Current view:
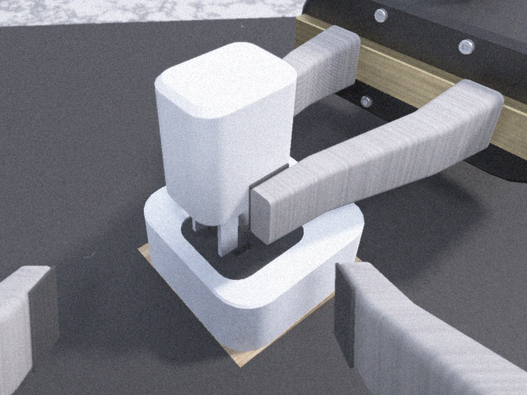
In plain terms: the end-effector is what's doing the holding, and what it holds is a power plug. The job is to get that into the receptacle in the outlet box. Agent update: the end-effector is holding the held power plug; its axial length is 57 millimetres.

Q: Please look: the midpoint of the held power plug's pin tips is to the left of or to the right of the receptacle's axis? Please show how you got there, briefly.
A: Tip at [227, 230], receptacle at [242, 228]
Gap along the axis ≈ 2.8 mm
Pushed straight in, it lands at [227, 236]
Its miss has a component of 14.2 px to the left
Scale that way ≈ 3.14 px/mm
Offset = 14.2 / 3.14 = 4.5 mm
Final answer: left

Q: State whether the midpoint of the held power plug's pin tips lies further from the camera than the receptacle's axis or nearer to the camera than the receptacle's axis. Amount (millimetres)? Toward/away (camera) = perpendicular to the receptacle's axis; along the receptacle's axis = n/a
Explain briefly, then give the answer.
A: Tip at [227, 230], receptacle at [242, 228]
Gap along the axis ≈ 2.8 mm
Pushed straight in, it lands at [227, 236]
Its miss has a component of 7.7 px nearer to the camera
Scale that way ≈ 2.42 px/mm
Offset = 7.7 / 2.42 = 3.2 mm
Final answer: 3.2 mm nearer

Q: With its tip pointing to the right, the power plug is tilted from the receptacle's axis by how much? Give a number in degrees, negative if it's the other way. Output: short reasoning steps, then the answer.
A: Tip at [227, 230]
50 mm back along its center line: [226, 96]
If it were straight, that would be at [228, 97]
The difference has a component of 2.1 px to the left
At about 4.0 px/mm, that's 2.1 / 4.0 = 0.5 mm
Its rear end leans asin(0.5 / 50) = 1° that way, so its tip points to the right
Final answer: 1
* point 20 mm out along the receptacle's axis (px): [243, 183]
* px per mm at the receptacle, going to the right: 3.1
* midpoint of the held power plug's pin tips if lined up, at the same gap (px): [242, 223]
